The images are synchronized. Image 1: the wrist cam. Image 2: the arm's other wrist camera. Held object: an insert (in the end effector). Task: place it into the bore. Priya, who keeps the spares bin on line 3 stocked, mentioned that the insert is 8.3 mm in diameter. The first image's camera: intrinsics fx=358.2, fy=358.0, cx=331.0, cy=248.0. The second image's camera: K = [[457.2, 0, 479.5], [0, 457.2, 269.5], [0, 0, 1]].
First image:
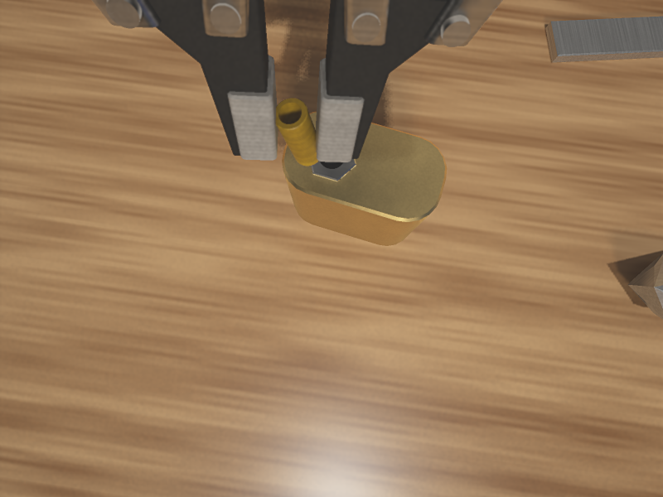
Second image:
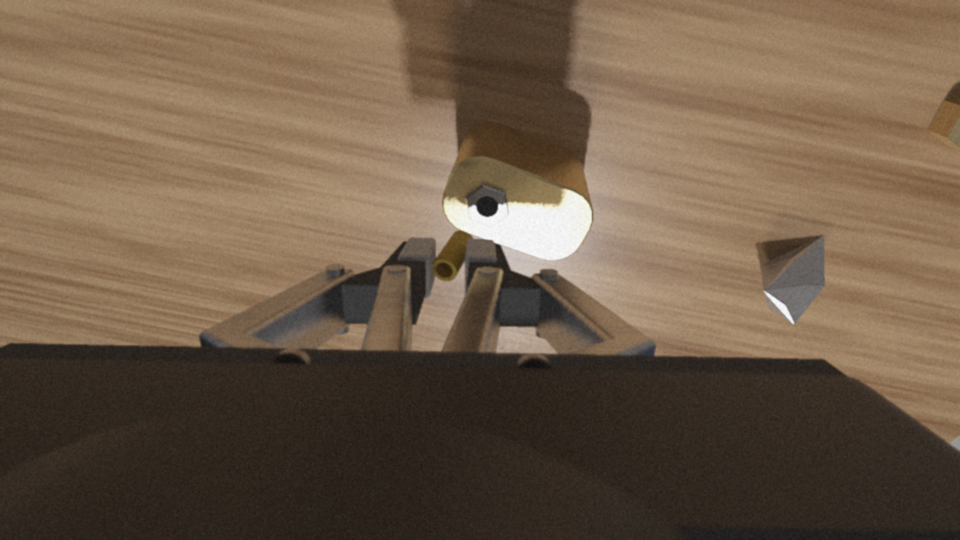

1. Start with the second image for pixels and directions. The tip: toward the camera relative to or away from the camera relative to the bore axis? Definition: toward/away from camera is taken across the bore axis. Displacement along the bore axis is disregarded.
away

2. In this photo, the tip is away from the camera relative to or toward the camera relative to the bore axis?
away

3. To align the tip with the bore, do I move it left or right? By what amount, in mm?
5.7 mm right

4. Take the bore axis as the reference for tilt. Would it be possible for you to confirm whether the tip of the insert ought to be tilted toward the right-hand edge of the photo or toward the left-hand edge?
It ought to be tilted toward the left-hand edge.
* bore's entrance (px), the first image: (331, 156)
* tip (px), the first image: (308, 152)
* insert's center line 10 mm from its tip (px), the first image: (300, 134)
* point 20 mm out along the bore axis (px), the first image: (332, 125)
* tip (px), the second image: (462, 240)
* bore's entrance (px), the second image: (487, 207)
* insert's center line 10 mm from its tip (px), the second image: (453, 255)
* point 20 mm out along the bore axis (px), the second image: (481, 234)
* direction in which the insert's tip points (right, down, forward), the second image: [0.26, -0.51, 0.82]
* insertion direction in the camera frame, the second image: [0.10, -0.55, 0.83]
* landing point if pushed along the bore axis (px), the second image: (468, 220)
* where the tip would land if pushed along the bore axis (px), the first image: (311, 173)

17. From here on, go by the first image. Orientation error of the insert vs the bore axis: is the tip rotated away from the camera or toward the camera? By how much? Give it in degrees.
2 degrees toward

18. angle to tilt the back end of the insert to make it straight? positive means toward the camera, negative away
+2°

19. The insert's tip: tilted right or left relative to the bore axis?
right

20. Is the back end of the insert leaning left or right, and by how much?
Left, 9°
